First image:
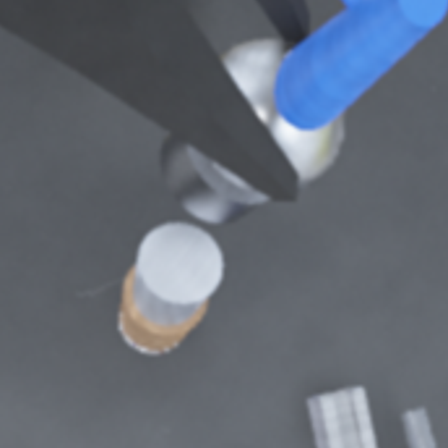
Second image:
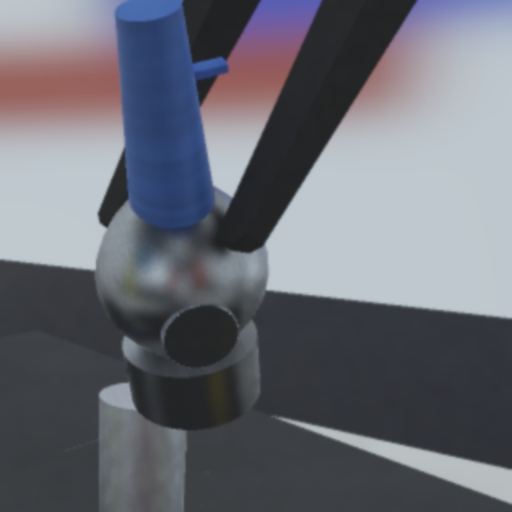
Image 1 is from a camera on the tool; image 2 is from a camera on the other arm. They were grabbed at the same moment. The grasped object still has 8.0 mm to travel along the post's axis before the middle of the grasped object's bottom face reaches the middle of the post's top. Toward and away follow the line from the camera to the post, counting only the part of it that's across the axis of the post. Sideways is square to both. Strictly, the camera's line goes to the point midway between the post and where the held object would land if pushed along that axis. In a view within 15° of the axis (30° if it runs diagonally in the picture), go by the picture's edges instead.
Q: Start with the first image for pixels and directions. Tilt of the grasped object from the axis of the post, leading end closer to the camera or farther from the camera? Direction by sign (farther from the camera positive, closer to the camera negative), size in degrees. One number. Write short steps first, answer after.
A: Leading end at (209, 173)
50 mm back along its center line: (334, 66)
If it were straight, that would be at (249, 78)
The difference has a component of 63.7 px farther from the camera
At about 5.01 px/mm, that's 63.7 / 5.01 = 12.7 mm
Its top leans asin(12.7 / 50) = 15° that way, so its leading end points closer to the camera
=> -15

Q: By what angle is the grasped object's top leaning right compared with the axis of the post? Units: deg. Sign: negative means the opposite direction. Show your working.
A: Leading end at (209, 173)
50 mm back along its center line: (334, 66)
If it were straight, that would be at (249, 78)
The difference has a component of 75.3 px right
At about 5.76 px/mm, that's 75.3 / 5.76 = 13.1 mm
Its top leans asin(13.1 / 50) = 15° that way, so its leading end points left
=> 15

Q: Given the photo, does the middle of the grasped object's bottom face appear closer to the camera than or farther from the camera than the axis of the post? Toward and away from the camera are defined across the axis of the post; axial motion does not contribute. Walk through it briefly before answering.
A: The first image: leading end at (209, 173), post at (181, 263)
The second image: leading end at (194, 389), post at (143, 395)
Let g be the gap along the axis, d the offset away from the first image's camera, and s the offset to the right in the first image
s ≈ -2.3 mm
In the first image it looks 22.6 mm out along the axis: 0.23 g + 0.97 d + 0.03 s = 22.6
In the second image it looks 1.5 mm out along the axis: 0.95 g - 0.3 d - 0.12 s = 1.5
Solving: g = 8.1 mm, d = 21.5 mm
=> Farther
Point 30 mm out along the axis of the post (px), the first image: (195, 233)
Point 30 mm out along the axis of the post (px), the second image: (145, 266)
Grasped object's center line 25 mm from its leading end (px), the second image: (181, 284)
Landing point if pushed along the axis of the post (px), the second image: (193, 426)
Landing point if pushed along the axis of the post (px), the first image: (205, 183)
